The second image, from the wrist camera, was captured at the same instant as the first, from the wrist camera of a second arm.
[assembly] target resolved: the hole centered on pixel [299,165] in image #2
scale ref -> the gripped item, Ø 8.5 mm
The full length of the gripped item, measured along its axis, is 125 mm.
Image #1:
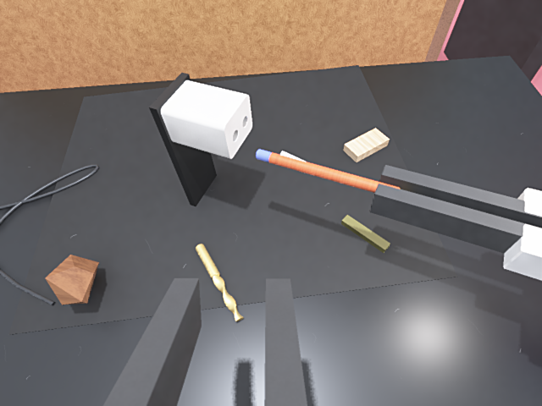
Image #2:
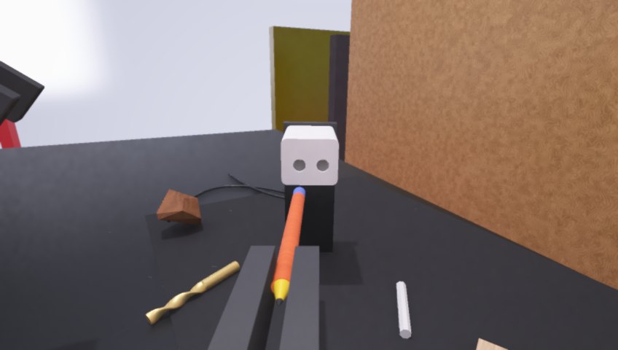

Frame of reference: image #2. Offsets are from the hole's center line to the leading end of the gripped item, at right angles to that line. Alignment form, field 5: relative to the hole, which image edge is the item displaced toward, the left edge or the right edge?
Right edge
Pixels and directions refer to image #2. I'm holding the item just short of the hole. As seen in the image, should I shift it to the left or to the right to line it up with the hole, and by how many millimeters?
To the left, 2 mm
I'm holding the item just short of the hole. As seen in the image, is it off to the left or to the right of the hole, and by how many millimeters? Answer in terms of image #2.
To the right, 2 mm
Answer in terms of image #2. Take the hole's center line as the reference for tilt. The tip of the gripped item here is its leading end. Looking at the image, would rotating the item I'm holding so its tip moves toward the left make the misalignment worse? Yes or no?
No
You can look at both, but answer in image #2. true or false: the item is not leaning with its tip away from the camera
false
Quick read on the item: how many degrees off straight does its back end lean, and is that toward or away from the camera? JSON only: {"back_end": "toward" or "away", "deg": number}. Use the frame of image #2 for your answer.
{"back_end": "toward", "deg": 1.9}
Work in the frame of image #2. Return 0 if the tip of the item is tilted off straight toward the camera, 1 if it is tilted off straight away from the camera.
1
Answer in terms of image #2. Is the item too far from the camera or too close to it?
Too far from the camera, by 15 mm.
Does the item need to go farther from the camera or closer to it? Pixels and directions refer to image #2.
Closer to the camera, by 15 mm.
